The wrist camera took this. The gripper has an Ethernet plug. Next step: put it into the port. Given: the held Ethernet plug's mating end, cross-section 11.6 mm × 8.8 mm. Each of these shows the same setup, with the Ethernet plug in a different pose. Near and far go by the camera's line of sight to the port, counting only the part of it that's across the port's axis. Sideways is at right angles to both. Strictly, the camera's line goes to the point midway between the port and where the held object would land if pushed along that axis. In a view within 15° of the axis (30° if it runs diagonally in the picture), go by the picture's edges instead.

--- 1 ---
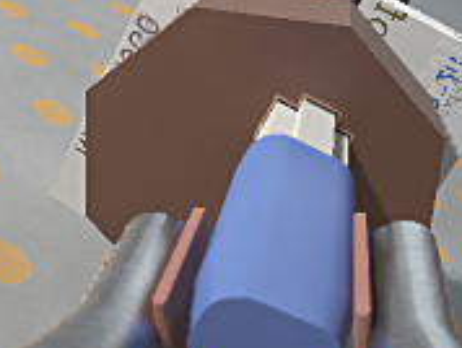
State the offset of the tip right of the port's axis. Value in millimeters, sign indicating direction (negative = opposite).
-0.2
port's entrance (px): (303, 136)
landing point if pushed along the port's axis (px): (302, 136)

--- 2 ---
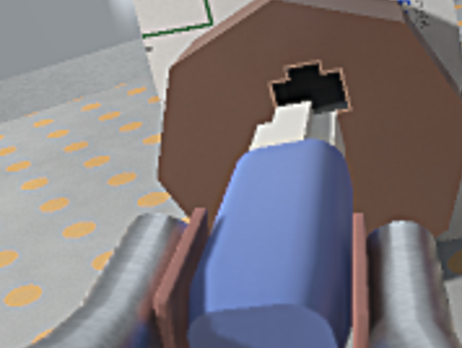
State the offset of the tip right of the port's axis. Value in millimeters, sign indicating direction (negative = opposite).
-0.1
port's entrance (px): (309, 96)
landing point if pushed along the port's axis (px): (309, 97)

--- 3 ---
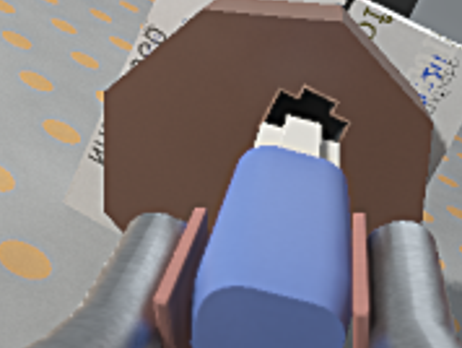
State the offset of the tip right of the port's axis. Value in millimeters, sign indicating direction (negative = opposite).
-1.0
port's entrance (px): (304, 125)
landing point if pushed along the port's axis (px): (297, 131)

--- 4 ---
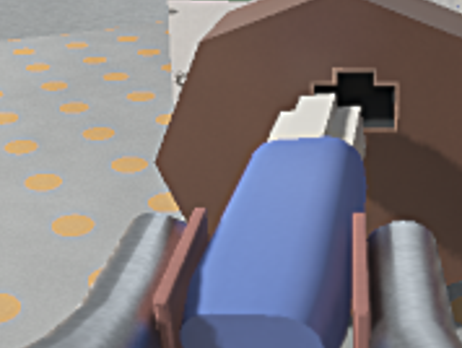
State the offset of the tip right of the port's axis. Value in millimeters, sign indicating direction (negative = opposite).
-4.1
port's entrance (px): (354, 107)
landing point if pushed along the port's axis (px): (325, 120)

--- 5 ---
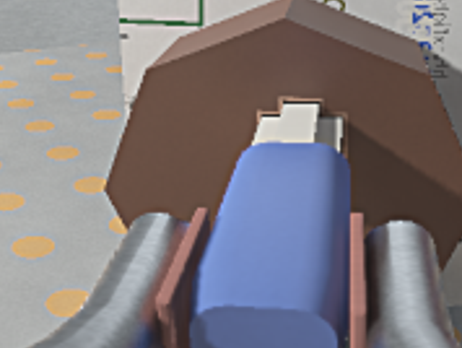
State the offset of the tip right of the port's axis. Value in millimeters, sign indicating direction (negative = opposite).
0.0
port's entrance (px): (302, 136)
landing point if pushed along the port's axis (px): (302, 136)

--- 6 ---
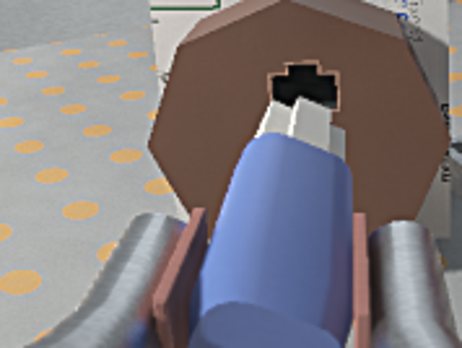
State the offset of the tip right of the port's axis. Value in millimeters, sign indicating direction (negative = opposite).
+0.5
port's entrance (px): (304, 92)
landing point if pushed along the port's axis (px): (310, 74)

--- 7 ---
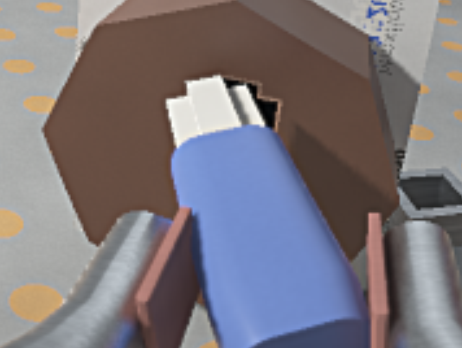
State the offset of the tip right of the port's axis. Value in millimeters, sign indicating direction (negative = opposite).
-3.8
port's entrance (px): (235, 115)
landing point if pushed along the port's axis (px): (215, 98)

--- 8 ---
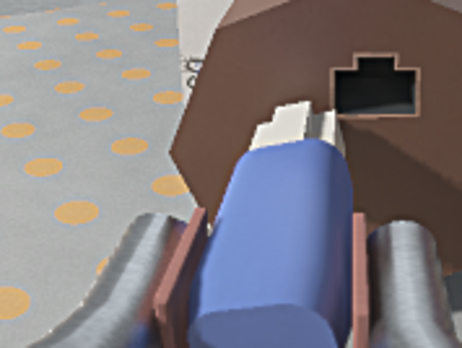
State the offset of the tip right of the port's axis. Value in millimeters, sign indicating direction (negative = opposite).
-10.5
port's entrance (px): (375, 92)
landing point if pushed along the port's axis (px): (303, 131)
